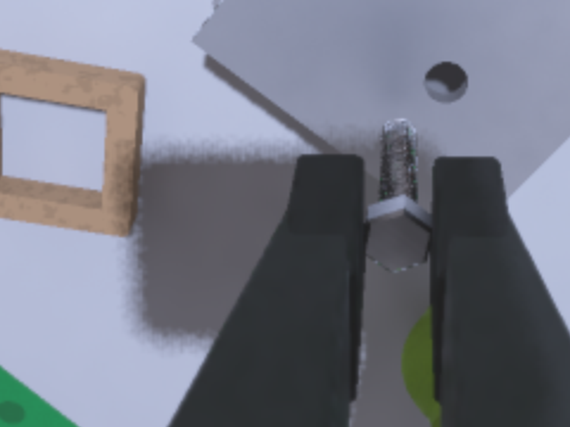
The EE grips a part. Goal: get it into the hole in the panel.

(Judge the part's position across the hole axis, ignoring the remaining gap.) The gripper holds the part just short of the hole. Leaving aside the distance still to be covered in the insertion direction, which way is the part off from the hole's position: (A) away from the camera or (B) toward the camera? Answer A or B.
A

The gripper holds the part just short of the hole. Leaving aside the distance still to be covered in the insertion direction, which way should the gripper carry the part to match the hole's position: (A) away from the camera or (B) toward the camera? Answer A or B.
B

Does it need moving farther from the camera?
No.

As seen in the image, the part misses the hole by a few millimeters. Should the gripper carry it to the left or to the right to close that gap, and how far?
To the right, 8.5 mm

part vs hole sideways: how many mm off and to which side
8.5 mm, left

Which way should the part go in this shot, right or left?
It should go right.

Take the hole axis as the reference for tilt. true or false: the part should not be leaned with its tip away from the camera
false

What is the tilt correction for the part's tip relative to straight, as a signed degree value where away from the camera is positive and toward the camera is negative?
+2°
